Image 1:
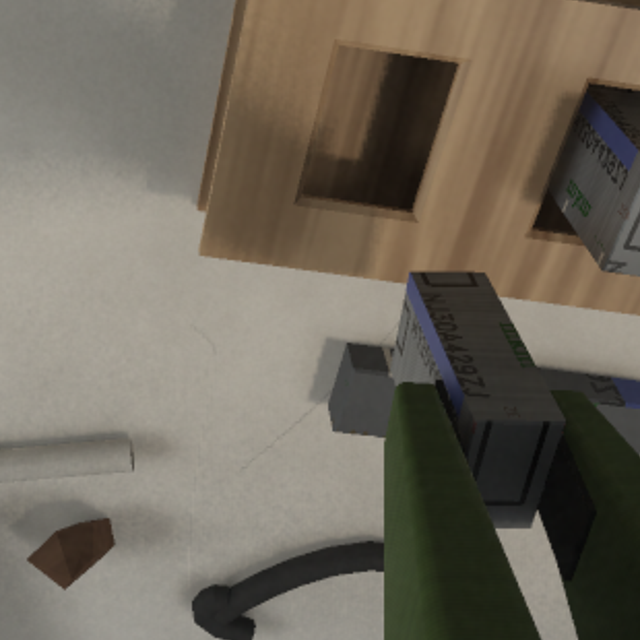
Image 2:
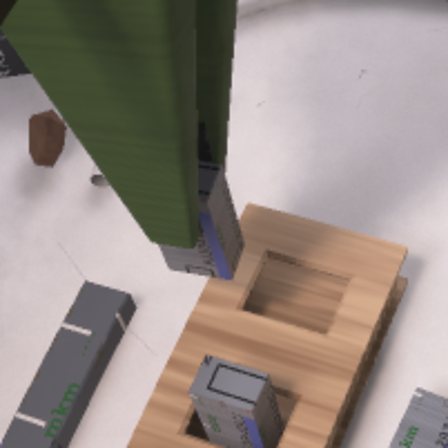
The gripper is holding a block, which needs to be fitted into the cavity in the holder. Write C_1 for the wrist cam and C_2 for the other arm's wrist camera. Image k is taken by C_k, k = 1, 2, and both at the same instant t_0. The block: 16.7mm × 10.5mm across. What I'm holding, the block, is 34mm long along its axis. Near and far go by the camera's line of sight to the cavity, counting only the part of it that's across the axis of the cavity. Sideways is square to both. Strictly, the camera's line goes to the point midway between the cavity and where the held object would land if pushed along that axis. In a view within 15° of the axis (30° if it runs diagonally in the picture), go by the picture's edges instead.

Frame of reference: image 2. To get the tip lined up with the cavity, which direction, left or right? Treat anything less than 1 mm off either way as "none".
Right
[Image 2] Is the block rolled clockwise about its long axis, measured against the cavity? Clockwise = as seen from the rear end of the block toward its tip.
No
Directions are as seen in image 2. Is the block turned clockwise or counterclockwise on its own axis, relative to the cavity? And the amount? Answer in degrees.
Counterclockwise, 6.5 degrees
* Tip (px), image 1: [435, 321]
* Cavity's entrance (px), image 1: [379, 135]
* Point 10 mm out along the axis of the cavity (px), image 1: [390, 163]
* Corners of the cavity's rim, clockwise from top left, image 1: [340, 47], [462, 65], [414, 216], [301, 200]
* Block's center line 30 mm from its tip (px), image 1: [494, 455]
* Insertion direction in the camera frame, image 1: [0.02, -0.59, 0.81]
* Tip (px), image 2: [207, 257]
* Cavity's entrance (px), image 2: [295, 292]
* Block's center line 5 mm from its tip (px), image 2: [203, 246]
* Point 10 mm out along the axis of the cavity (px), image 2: [291, 272]
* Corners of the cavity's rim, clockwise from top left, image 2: [267, 253], [350, 277], [325, 333], [240, 307]
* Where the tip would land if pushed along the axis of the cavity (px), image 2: [221, 303]
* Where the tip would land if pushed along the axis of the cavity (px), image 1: [407, 246]
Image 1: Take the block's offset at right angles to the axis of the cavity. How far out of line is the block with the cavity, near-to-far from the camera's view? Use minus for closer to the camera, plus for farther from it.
+19.7 mm
